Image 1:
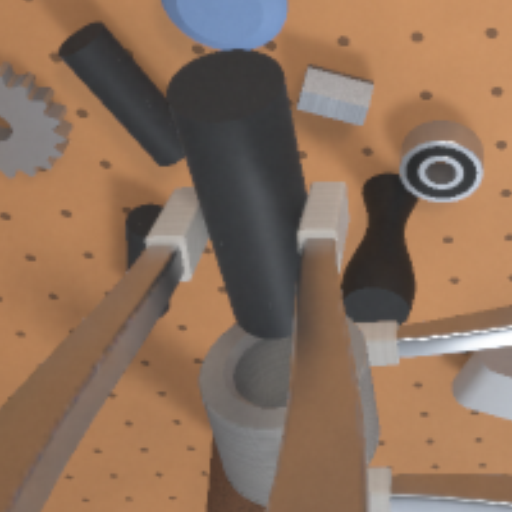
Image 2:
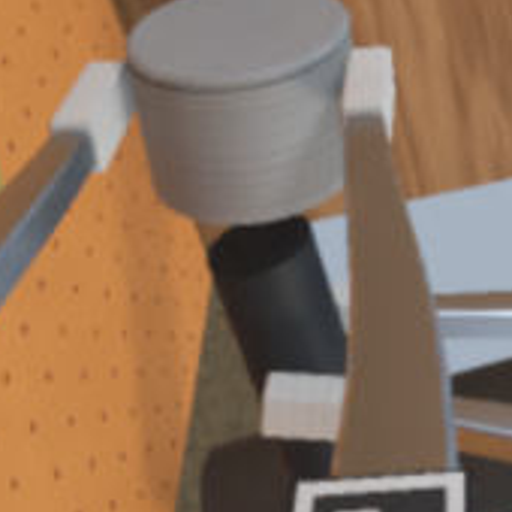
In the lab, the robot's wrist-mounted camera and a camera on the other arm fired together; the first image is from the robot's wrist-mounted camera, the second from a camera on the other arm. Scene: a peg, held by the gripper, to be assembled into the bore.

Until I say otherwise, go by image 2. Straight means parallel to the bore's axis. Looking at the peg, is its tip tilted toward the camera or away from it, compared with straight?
away

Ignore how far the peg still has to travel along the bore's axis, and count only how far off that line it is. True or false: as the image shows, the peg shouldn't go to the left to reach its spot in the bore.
True

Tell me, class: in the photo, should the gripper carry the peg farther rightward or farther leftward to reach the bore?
It should carry it farther rightward.

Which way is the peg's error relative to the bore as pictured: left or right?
Left

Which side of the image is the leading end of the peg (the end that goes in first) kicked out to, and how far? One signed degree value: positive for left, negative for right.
9°

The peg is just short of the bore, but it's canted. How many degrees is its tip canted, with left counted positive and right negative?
+9°

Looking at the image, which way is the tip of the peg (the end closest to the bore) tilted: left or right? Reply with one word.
left

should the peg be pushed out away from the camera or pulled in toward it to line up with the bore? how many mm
pushed out away from the camera, 1 mm

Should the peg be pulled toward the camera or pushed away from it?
pushed
